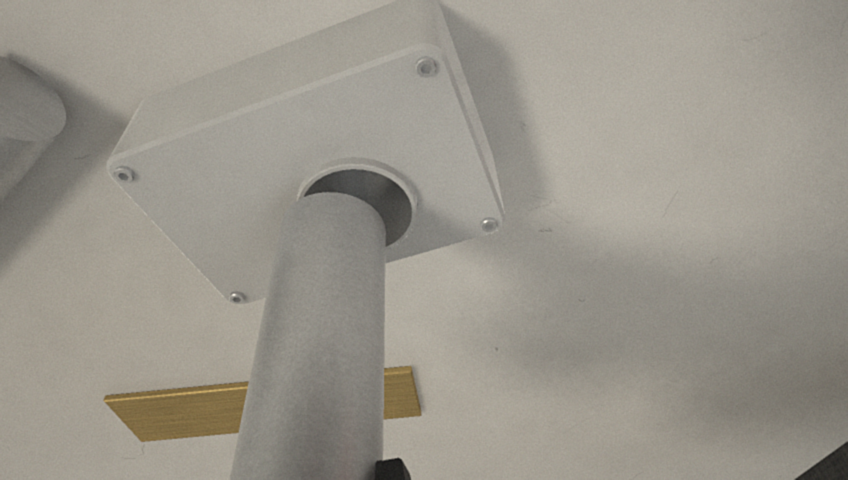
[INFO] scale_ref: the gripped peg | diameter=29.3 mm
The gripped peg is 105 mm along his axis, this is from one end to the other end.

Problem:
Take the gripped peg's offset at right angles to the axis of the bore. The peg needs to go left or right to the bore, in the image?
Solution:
Right

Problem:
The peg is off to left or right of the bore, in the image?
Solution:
Left
